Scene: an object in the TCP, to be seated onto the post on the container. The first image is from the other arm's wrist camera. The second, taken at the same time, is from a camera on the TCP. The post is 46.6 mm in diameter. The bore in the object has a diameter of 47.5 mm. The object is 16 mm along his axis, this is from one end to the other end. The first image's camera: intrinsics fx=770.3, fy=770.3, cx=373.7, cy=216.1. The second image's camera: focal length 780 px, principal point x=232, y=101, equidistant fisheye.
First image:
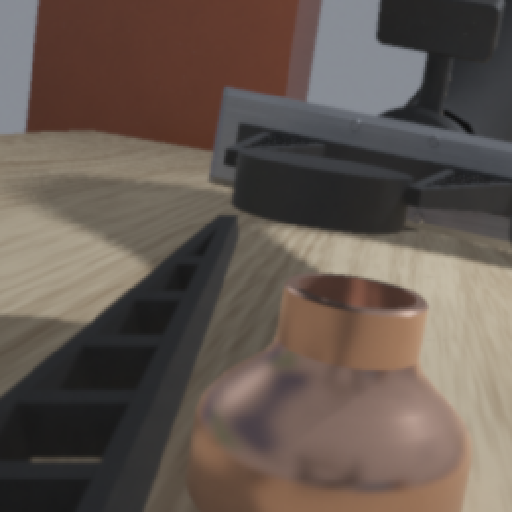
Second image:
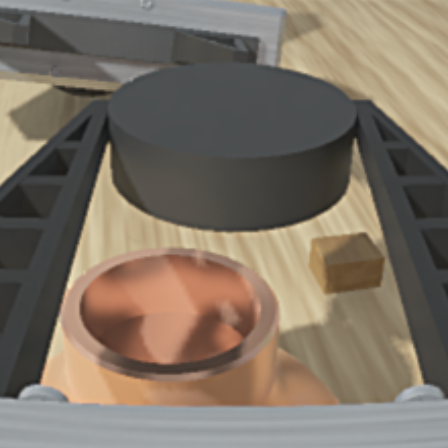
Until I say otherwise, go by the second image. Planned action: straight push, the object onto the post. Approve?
No. Shift the object 12.6 mm to the left and 16.0 mm nearer to the camera. Then guide it straight on.
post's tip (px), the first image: x=357, y=291
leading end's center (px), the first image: x=318, y=215
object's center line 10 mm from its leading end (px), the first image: x=323, y=182
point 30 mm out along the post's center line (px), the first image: x=372, y=198
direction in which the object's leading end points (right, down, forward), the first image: [-0.16, 0.98, 0.13]
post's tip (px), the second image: x=169, y=304
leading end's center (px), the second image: x=230, y=170
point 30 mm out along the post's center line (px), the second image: x=168, y=178
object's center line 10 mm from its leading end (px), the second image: x=231, y=128
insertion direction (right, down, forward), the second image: [-0.03, 0.93, 0.38]
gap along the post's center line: 23.6 mm
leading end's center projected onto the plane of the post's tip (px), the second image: x=227, y=262
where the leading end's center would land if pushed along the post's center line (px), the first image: x=306, y=293
